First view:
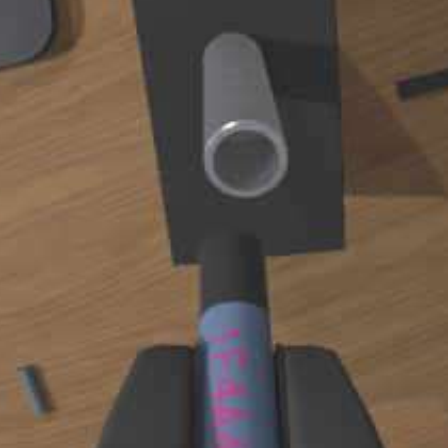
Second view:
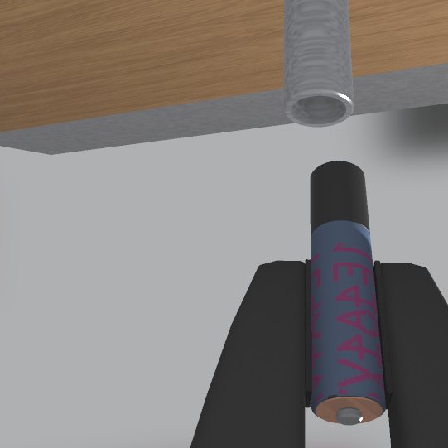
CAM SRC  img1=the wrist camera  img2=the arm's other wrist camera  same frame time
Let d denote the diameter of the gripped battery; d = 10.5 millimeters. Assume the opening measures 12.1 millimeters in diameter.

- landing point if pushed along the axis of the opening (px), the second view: (334, 92)
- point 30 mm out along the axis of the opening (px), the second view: (321, 243)
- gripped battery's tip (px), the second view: (337, 178)
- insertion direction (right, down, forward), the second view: [0.00, -0.89, 0.46]
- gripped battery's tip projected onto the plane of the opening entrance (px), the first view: (228, 196)
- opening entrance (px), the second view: (318, 110)
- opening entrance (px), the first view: (246, 160)
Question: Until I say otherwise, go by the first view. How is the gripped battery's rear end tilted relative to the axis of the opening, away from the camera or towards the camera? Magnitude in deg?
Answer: 17° away
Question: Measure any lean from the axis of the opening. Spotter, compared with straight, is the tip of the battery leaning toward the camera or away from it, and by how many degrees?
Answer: Toward the camera, 17°
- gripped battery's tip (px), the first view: (232, 251)
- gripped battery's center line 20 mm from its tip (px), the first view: (236, 355)
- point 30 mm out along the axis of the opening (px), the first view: (257, 247)
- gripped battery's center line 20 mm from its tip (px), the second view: (341, 266)
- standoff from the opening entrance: 0.019 m
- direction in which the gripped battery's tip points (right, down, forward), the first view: [0.02, -0.72, 0.70]
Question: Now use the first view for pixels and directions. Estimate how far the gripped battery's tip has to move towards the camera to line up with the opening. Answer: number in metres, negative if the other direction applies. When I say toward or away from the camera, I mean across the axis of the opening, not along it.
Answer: 0.007
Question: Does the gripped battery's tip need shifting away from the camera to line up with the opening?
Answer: no
